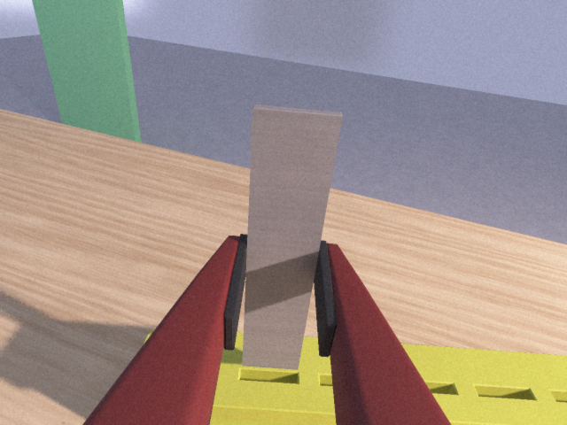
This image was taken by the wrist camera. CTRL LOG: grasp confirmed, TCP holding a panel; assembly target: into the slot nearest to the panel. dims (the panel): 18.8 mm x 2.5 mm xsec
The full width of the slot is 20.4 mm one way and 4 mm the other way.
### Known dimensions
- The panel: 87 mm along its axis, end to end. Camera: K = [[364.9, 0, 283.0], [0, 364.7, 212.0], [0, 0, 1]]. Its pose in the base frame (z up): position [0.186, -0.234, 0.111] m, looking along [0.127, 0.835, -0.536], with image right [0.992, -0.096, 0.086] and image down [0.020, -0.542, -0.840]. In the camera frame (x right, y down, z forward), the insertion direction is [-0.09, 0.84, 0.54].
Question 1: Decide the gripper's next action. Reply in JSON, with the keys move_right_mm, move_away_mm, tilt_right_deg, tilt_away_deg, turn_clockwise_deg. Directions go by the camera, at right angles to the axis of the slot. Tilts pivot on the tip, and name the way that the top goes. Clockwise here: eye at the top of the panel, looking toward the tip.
{"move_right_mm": 0.0, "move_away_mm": 0.5, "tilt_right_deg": 0, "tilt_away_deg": 0, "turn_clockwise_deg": 0}
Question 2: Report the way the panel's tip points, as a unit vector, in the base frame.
[0.00, 0.00, -1.00]
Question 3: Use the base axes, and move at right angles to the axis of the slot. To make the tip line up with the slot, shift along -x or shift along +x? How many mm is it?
0.0 mm
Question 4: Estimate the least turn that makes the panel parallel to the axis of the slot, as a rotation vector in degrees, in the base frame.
[0, 0, 0]
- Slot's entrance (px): (269, 375)
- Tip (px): (270, 365)
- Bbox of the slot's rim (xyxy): [239, 368, 298, 382]
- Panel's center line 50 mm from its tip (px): (282, 249)
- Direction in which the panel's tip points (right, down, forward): [-0.09, 0.84, 0.54]
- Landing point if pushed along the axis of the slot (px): (268, 376)
